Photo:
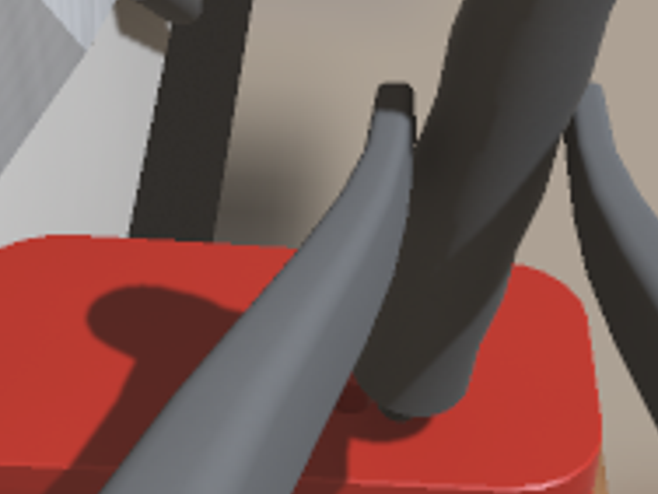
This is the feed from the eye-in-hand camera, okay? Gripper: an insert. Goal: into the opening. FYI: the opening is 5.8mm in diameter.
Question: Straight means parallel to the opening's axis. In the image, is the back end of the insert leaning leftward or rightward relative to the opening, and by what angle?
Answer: Rightward, 10°
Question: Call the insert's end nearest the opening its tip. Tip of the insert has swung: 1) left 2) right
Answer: 1
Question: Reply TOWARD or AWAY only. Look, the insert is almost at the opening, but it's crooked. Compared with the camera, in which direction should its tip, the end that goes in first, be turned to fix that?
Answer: TOWARD
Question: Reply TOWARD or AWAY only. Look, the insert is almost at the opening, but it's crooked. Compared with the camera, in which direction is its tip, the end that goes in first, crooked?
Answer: AWAY
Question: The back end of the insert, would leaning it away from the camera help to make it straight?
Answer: Yes
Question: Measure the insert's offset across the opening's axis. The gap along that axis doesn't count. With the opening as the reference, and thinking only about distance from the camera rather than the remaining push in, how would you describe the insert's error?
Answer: Closer to the camera than the target
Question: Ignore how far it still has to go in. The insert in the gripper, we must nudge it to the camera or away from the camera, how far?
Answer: Away from the camera, 1.8 mm.
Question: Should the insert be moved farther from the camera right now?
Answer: Yes
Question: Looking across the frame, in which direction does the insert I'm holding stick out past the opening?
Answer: To the right.
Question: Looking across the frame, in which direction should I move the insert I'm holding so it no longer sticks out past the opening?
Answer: To the left.
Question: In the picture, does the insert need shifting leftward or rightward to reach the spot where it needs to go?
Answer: It needs shifting leftward.
